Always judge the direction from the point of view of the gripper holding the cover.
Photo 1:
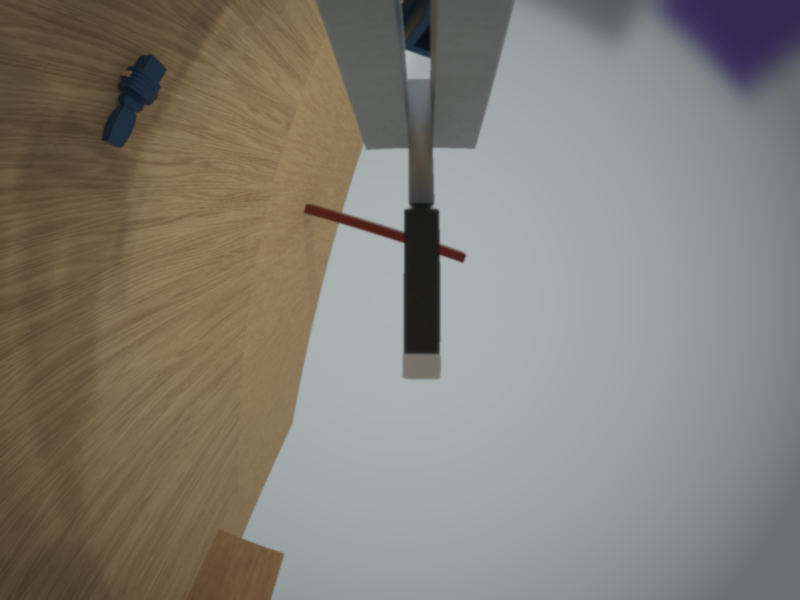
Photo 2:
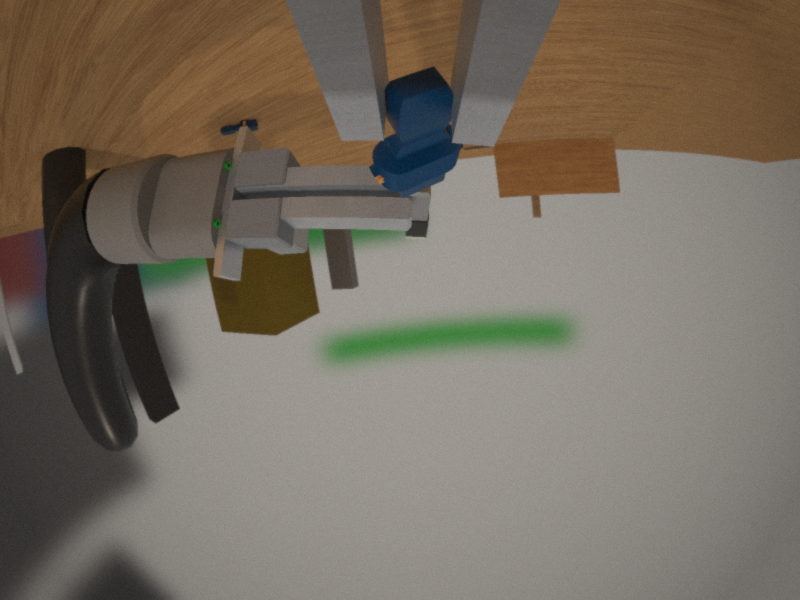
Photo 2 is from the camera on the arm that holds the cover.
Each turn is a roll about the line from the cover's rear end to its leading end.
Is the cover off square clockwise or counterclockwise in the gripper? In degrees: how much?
29° counterclockwise
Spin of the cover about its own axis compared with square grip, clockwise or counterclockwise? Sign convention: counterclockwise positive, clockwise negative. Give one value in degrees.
29
